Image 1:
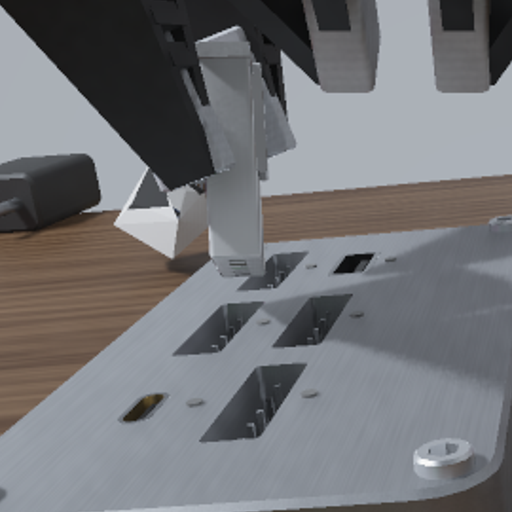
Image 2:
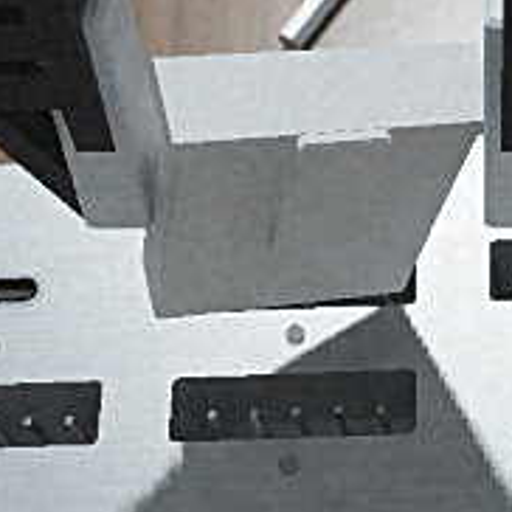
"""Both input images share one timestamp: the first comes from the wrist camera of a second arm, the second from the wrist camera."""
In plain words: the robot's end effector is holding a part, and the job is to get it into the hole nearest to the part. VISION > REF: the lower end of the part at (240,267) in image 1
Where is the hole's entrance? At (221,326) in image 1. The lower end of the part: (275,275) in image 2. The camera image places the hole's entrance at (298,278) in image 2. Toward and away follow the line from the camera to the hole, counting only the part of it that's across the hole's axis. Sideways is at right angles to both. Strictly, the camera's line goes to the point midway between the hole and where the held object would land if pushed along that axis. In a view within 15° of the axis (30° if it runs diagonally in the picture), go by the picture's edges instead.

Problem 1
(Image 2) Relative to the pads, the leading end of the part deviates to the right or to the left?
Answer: Left
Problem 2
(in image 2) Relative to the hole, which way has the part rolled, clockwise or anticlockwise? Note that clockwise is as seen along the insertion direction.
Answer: Anticlockwise
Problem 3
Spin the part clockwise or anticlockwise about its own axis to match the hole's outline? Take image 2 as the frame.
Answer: Clockwise
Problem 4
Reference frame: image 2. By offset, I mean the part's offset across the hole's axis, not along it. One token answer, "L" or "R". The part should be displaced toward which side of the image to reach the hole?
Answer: R
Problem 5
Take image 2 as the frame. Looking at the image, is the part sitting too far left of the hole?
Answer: Yes
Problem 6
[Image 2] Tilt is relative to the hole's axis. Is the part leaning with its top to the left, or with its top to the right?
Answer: Top to the right
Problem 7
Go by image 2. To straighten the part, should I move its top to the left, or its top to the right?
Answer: Top to the left
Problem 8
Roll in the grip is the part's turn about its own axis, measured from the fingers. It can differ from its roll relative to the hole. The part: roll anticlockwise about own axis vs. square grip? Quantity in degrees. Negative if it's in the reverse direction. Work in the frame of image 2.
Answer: 16
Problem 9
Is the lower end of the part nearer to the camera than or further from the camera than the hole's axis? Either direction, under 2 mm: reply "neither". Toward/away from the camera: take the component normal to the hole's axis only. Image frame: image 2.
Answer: Nearer
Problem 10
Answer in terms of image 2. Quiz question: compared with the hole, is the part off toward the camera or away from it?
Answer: Toward it
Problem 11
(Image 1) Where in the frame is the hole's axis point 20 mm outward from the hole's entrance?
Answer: (196,192)
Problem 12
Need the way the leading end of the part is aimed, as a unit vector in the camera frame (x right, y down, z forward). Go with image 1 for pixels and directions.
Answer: [0.08, 1.00, -0.06]
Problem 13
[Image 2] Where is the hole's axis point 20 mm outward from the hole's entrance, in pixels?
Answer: (251,166)
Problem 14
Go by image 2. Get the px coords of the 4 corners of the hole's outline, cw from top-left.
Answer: (182,253), (418,243), (417,304), (177,314)
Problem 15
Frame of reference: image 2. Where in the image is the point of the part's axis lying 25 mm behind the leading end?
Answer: (322,121)
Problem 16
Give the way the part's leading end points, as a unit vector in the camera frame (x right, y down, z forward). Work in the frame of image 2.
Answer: [-0.28, 0.33, 0.90]
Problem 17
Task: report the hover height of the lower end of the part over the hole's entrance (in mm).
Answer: 8.6 mm
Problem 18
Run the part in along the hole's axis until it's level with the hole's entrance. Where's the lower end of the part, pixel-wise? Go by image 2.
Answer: (294,317)
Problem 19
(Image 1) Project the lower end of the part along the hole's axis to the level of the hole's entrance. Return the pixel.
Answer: (250,324)
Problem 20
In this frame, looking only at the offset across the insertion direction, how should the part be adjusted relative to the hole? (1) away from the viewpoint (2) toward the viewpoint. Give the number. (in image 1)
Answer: 1
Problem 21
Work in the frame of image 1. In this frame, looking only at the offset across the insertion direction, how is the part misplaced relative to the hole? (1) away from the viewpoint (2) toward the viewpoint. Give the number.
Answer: 2
